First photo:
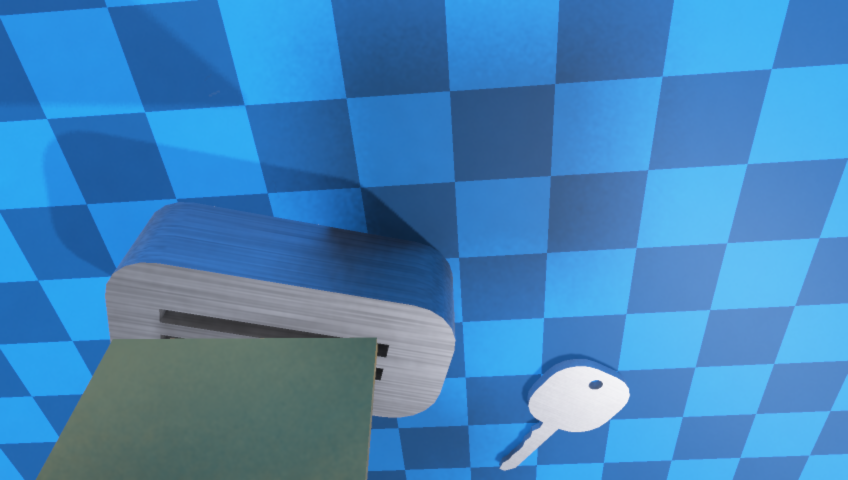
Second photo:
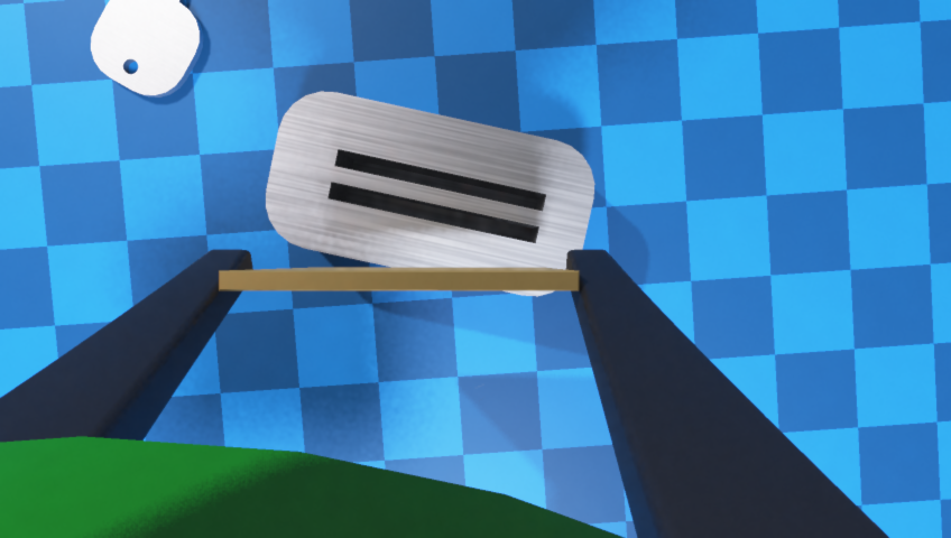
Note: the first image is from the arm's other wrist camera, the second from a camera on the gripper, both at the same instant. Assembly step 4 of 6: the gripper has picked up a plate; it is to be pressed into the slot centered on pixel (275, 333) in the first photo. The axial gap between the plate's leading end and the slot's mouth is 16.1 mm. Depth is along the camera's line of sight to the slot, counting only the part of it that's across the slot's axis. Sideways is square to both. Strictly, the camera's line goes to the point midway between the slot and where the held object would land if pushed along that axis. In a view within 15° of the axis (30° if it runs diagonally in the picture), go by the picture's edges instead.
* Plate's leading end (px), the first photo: (246, 342)
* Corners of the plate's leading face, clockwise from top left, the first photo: (113, 338), (376, 336), (377, 346), (117, 348)
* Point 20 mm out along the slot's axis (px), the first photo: (254, 407)
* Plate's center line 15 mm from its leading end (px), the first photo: (225, 410)
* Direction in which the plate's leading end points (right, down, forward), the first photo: [0.00, -0.60, 0.80]
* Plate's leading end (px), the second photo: (429, 273)
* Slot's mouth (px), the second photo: (433, 212)
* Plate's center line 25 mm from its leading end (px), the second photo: (418, 276)
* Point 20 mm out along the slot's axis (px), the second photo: (427, 208)
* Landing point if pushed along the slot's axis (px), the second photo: (434, 270)
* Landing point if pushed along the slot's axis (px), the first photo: (265, 286)
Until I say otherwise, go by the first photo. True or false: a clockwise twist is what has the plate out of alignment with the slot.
False
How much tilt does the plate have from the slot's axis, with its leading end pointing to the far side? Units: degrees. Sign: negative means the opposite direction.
-1
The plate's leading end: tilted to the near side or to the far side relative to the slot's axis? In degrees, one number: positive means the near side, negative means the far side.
+1
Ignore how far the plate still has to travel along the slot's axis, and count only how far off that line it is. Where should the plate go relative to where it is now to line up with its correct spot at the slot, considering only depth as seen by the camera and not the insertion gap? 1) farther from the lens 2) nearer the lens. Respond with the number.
1
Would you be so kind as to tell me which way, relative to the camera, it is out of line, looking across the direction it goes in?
Toward the camera
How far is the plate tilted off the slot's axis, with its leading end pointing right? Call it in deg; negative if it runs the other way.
-1
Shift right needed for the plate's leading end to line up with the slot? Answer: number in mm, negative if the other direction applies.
+5
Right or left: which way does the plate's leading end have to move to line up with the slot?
Right
